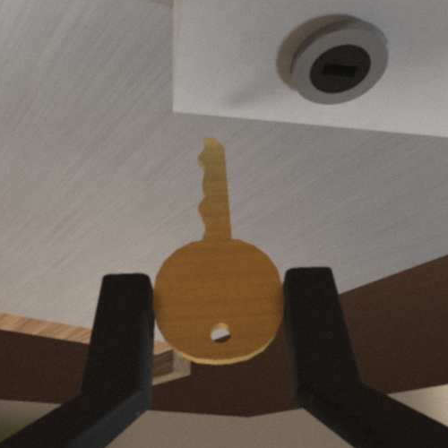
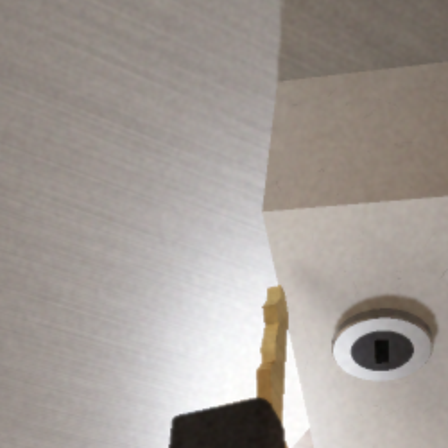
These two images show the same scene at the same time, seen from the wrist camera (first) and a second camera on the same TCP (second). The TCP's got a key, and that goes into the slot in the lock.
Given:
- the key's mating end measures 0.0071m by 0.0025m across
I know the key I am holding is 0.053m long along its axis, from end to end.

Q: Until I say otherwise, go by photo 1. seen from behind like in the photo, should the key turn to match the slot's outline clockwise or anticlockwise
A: clockwise
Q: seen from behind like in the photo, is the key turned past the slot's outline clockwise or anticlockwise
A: anticlockwise
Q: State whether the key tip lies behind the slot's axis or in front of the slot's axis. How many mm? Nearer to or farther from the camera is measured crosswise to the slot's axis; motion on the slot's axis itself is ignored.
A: behind, 7.7 mm
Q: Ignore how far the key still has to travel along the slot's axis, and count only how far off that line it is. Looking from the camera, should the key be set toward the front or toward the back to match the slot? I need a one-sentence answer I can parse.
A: It should be set toward the front.
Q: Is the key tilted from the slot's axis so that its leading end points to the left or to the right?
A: left
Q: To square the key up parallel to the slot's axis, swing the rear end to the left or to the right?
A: left
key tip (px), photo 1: (208, 140)
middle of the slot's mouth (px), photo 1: (339, 70)
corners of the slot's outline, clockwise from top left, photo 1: (325, 62), (359, 66), (353, 77), (320, 74)
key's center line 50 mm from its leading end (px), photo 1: (221, 346)
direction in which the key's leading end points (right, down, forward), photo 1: [-0.06, -0.91, 0.40]
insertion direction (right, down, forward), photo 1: [-0.04, -0.92, 0.39]
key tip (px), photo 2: (276, 290)
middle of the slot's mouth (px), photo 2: (381, 351)
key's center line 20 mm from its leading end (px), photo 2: (269, 387)
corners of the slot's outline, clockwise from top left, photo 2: (374, 339), (388, 339), (389, 362), (375, 363)
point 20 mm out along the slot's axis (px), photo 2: (382, 433)
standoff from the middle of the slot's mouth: 7.4 mm
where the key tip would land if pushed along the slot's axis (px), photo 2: (279, 259)
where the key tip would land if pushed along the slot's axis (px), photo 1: (207, 116)
